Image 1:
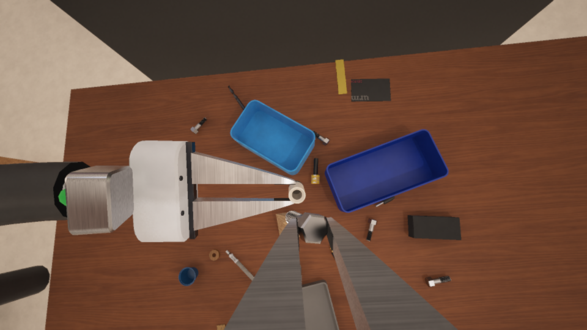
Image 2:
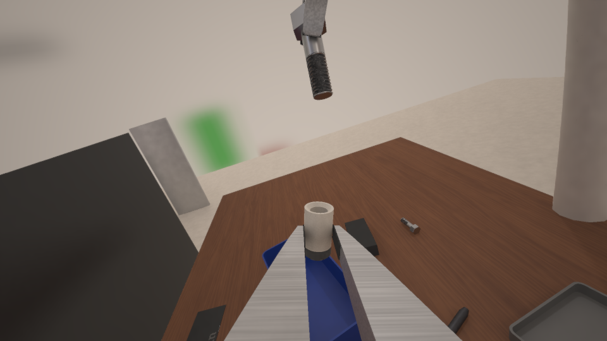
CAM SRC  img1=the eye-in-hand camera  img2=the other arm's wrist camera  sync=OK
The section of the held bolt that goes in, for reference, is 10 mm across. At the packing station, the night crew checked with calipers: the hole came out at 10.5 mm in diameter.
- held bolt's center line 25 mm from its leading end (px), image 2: (313, 47)
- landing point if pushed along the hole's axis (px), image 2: (317, 212)
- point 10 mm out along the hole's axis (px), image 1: (297, 198)
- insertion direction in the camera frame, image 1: [-0.02, -0.15, 0.99]

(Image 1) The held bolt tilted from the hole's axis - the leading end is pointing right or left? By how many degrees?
left, 19.2°

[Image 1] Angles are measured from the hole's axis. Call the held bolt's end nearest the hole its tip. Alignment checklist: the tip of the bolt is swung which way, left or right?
left
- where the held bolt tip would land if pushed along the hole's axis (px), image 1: (290, 194)

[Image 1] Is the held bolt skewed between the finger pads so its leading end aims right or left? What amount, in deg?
left, 18.4°
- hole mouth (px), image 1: (297, 195)

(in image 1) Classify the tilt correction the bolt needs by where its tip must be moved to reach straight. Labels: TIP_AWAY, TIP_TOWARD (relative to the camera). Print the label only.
TIP_TOWARD

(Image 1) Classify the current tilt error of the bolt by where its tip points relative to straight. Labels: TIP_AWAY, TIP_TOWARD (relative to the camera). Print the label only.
TIP_AWAY
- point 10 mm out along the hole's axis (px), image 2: (319, 191)
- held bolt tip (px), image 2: (323, 96)

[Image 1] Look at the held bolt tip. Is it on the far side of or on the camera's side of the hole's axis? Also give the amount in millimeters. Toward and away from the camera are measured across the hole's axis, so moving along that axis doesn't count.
camera's side, 2.0 mm
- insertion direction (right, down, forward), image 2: [-0.03, 0.96, 0.27]
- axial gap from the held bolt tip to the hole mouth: 61.8 mm
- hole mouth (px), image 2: (319, 207)
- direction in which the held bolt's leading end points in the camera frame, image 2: [0.19, 0.98, -0.04]
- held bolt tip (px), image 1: (291, 217)
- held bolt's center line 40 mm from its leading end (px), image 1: (314, 228)
